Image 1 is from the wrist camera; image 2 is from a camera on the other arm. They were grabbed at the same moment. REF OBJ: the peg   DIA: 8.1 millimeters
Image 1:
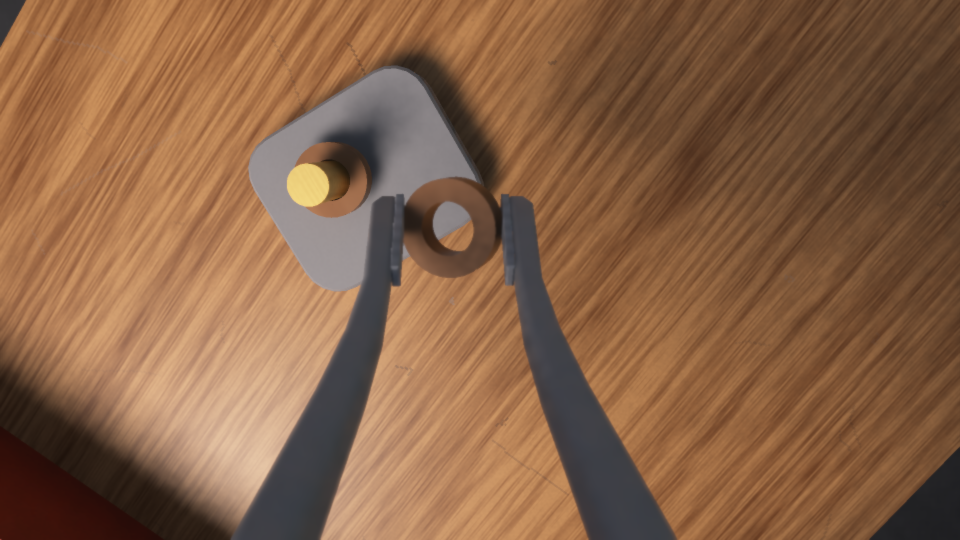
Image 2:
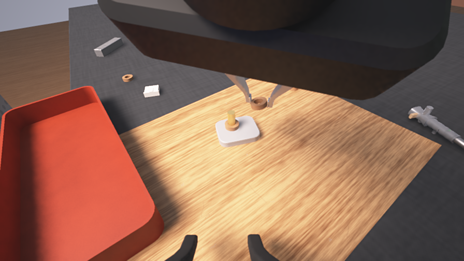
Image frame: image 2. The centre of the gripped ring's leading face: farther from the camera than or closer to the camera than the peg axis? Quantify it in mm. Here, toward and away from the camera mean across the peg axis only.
12 mm closer
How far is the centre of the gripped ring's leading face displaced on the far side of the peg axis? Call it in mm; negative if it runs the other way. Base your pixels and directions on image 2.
-12
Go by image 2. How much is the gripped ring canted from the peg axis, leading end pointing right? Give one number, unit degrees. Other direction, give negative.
12
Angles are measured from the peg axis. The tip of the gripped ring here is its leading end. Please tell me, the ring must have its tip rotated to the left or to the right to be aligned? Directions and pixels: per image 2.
To the left.
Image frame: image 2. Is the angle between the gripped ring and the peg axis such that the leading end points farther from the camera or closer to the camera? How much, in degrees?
3 degrees closer
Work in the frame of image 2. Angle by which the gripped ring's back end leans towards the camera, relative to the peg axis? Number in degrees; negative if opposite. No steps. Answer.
-3
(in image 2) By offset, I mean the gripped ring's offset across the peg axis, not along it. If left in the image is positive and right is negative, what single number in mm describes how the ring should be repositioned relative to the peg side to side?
+28 mm
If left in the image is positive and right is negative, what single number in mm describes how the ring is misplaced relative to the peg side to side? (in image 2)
-28 mm
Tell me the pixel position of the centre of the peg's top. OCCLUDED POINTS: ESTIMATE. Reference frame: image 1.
(307, 185)
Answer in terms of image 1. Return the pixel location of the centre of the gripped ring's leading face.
(457, 224)
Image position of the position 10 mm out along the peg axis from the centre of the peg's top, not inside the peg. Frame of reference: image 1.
(290, 189)
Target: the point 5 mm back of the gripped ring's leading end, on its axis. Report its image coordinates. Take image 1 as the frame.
(447, 228)
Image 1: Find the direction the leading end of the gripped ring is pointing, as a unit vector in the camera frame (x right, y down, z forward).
[0.29, -0.18, 0.94]
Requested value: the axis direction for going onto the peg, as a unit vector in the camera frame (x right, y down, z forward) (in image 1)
[0.07, -0.19, 0.98]
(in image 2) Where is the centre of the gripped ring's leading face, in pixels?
(259, 105)
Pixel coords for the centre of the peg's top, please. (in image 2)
(231, 112)
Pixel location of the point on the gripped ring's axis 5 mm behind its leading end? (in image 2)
(258, 101)
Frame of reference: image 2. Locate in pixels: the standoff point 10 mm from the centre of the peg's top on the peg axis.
(230, 104)
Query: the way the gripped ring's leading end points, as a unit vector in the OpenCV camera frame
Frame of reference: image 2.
[0.26, 0.76, 0.60]
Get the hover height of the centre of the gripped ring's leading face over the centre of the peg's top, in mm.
17
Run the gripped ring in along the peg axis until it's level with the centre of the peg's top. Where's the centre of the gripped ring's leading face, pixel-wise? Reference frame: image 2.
(258, 119)
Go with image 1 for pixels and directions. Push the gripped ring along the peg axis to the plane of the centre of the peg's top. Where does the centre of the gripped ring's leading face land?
(466, 213)
